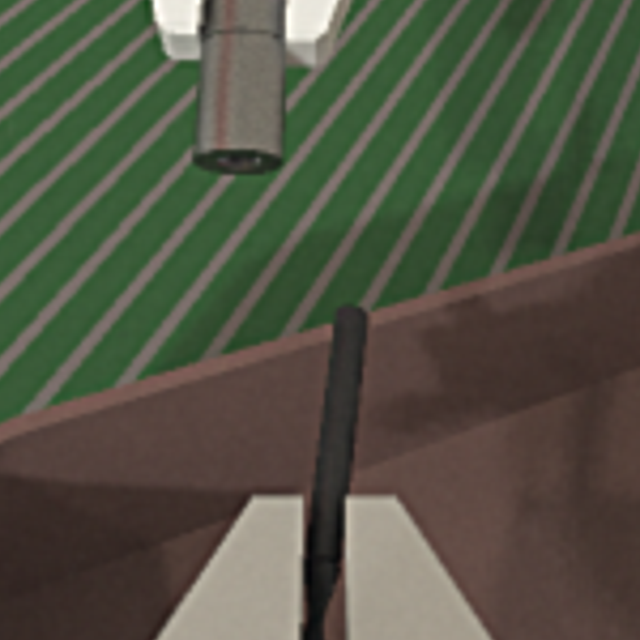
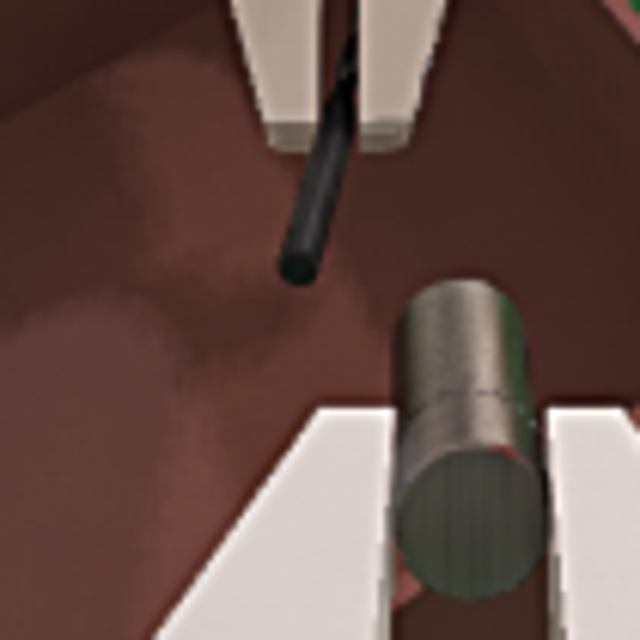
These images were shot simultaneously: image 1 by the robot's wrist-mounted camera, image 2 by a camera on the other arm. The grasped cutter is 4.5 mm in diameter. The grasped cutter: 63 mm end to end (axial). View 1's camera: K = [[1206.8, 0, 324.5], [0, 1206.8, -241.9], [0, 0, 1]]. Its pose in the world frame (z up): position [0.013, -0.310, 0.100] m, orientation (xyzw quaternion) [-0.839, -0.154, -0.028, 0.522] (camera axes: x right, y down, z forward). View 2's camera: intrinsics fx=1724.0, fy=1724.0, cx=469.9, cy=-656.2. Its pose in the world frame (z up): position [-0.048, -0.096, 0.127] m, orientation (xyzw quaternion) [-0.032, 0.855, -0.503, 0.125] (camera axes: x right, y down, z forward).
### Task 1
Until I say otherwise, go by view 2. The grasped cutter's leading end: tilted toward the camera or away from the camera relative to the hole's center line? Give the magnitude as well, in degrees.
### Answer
away, 6 degrees

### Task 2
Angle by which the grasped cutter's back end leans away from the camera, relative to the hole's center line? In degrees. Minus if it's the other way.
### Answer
-6

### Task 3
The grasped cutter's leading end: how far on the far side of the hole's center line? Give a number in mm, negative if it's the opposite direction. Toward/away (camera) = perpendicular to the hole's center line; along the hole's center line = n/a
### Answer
2.3

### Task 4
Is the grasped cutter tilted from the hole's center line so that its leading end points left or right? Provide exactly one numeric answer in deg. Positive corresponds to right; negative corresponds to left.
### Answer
-8
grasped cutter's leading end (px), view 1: (352, 310)
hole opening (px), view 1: (238, 162)
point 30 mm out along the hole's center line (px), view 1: (227, 402)
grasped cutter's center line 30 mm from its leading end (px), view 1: (320, 577)
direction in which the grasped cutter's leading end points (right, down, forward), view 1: [0.14, -0.74, 0.65]
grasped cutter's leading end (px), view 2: (297, 270)
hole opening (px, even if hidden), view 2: (459, 348)
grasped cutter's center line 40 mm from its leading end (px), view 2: (353, 67)
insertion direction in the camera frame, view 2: [0.05, 0.00, -1.00]
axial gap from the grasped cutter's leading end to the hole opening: 18.7 mm
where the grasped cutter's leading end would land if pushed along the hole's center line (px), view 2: (287, 377)
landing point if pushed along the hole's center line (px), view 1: (351, 167)
